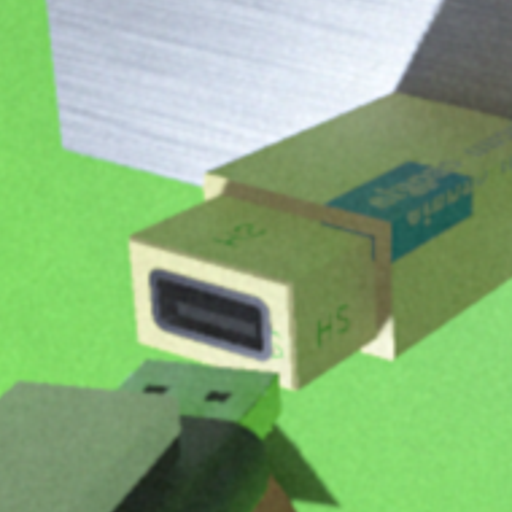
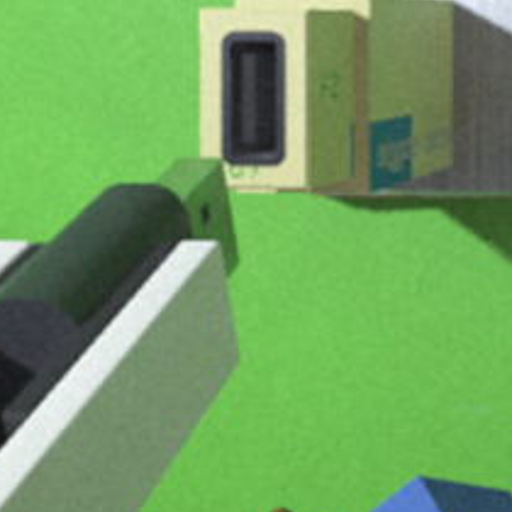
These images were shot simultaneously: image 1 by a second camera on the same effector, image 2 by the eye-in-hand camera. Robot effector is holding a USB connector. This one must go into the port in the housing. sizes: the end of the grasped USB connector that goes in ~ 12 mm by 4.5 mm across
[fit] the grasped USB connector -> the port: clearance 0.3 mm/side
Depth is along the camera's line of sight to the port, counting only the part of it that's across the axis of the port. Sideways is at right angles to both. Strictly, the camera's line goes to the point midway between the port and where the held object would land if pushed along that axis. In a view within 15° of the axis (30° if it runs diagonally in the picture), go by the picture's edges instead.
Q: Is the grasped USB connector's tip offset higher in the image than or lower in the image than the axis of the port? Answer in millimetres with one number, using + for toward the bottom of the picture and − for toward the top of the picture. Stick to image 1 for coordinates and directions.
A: 6.0
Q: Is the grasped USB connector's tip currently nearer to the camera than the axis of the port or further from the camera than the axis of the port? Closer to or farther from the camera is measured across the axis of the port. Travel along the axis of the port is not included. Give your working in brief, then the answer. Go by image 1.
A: Image 1: tip at (214, 386), port at (210, 314)
Image 2: tip at (210, 210), port at (253, 99)
Let g be the gap along the axis, d the offset away from image 1's camera, and s the offset downward in image 1
s ≈ 6.0 mm
In image 1 it looks 2.9 mm out along the axis: 0.76 g + 0.65 d - 0.02 s = 2.9
In image 2 it looks 10.5 mm across the axis (down is positive): -0.86 d + 0.51 s = 10.5
Solving: g = 11.4 mm, d = -8.7 mm
=> Nearer
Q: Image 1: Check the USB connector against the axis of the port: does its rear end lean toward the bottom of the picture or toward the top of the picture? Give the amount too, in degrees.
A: Down, 10°
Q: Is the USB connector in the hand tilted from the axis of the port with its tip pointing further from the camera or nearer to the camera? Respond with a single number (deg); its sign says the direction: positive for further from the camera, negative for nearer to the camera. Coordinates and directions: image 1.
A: 17
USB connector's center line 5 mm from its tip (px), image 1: (191, 412)
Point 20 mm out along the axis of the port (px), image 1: (44, 405)
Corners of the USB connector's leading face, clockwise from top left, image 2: (177, 156), (223, 156), (241, 263), (197, 263)
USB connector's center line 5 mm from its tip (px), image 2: (189, 235)
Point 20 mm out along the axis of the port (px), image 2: (158, 110)
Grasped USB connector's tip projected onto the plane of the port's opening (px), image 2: (260, 196)
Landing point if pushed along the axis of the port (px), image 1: (298, 334)
